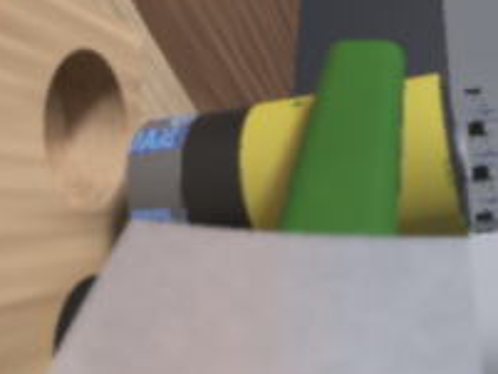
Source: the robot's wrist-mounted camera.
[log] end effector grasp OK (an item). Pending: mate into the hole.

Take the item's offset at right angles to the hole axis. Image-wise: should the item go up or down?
Up
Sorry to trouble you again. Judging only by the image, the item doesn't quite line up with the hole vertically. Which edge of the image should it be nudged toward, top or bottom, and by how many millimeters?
Top, 11 mm
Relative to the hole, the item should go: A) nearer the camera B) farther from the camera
A
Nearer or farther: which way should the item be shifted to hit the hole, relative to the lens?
Nearer
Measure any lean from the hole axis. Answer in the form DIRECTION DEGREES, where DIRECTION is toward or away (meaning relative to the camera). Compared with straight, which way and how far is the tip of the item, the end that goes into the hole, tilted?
away 4.4
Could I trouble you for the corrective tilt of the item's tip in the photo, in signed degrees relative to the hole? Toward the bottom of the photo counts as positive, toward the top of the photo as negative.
-5.8°
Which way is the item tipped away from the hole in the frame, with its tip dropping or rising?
dropping
